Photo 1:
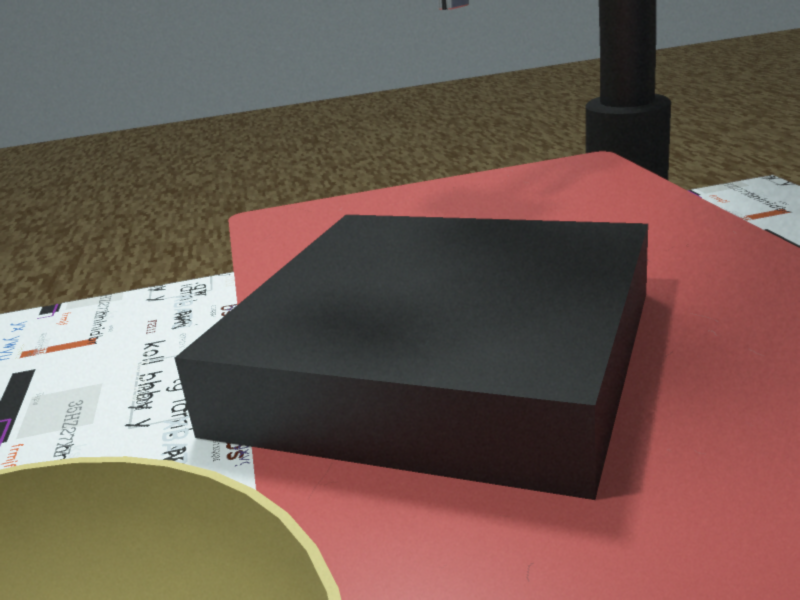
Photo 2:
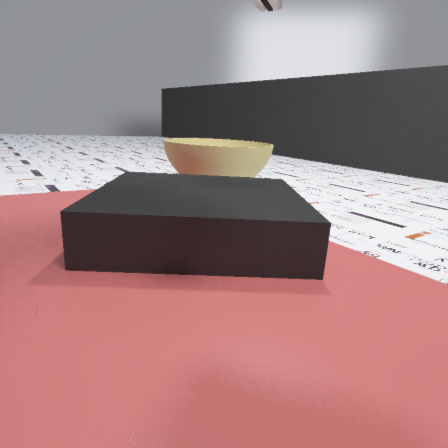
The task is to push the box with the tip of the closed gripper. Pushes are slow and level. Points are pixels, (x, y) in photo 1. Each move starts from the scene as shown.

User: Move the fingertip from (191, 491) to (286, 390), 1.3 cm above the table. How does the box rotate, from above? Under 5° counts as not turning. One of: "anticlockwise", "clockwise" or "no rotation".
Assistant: clockwise

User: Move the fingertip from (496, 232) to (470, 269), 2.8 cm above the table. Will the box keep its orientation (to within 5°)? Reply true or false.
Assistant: true

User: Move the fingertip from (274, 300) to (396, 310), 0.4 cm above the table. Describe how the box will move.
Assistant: It slides, and turns clockwise by about 15° (seen from above).

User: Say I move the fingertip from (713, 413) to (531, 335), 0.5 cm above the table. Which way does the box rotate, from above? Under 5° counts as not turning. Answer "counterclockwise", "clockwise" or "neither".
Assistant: counterclockwise

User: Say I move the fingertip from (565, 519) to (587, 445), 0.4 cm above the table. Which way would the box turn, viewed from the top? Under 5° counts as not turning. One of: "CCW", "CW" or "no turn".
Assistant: CCW

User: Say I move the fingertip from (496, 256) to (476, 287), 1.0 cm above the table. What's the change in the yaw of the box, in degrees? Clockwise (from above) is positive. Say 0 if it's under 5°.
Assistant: 0

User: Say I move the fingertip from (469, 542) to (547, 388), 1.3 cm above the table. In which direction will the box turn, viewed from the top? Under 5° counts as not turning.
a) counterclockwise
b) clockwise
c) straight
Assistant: a

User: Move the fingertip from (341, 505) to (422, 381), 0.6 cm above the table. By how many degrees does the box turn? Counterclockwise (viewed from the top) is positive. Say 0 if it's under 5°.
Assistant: 0

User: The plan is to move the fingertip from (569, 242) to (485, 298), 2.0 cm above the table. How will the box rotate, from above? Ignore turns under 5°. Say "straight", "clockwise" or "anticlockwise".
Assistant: straight

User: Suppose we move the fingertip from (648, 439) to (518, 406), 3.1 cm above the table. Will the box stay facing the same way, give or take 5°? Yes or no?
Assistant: No
